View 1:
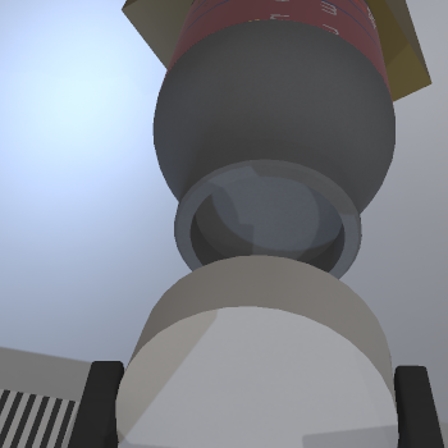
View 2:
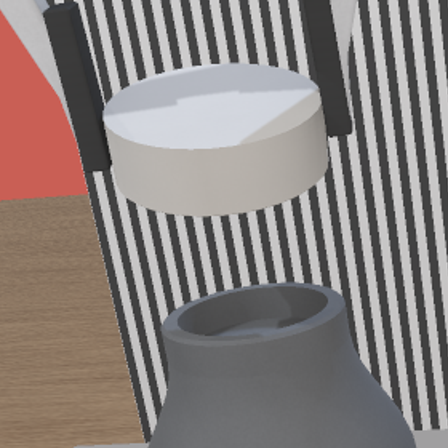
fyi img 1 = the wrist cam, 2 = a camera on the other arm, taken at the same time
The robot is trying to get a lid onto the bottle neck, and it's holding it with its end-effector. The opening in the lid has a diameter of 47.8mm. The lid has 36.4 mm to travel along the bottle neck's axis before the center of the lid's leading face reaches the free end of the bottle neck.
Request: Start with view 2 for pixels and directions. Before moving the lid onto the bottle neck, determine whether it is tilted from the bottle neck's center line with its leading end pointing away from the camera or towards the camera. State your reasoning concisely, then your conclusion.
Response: If it were straight, the lid would be seen about 79° from end-on
It's seen about 66° from end-on
Its rear end leans 79 - 66 = 13° towards the camera, so its leading end points away from the camera
Answer: Away

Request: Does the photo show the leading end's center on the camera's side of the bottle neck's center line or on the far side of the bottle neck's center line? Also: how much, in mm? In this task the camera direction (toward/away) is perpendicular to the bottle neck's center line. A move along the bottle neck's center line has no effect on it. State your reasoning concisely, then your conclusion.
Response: View 2: leading end at (223, 168), bottle neck at (253, 310)
View 1: leading end at (264, 366), bottle neck at (267, 238)
Let g be the gap along the axis, d the offset away from view 2's camera, and s the offset to the right in view 2
s ≈ -1.0 mm
In view 2 it looks 35.1 mm out along the axis: 0.96 g + 0.29 d = 35.1
In view 1 it looks 25.4 mm out along the axis: 0.68 g + 0.72 d + 0.11 s = 25.4
Solving: g = 36.2 mm, d = 1.3 mm
Answer: 1.3 mm to the far side

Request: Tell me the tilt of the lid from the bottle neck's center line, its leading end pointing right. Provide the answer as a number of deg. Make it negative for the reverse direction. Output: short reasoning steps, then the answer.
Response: Leading end at (223, 168)
10 mm back along its center line: (217, 130)
If it were straight, that would be at (216, 127)
The difference has a component of 1.1 px right
At about 4.2 px/mm, that's 1.1 / 4.2 = 0.3 mm
Its rear end leans asin(0.3 / 10) = 2° that way, so its leading end points left
Answer: -2
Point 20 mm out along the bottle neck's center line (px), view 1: (263, 300)
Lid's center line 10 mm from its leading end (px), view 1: (258, 402)
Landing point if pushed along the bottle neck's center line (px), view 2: (249, 309)
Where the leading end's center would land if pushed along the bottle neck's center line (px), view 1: (271, 240)

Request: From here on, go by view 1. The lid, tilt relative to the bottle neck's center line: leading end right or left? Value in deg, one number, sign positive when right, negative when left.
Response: +3

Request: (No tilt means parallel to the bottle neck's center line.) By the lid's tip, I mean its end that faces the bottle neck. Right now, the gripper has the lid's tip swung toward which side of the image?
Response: Right

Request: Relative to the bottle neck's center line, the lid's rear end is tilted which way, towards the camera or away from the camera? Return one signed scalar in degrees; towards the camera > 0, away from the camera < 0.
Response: +13

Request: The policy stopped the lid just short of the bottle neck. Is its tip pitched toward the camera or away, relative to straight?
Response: Its tip is pitched away from the camera.
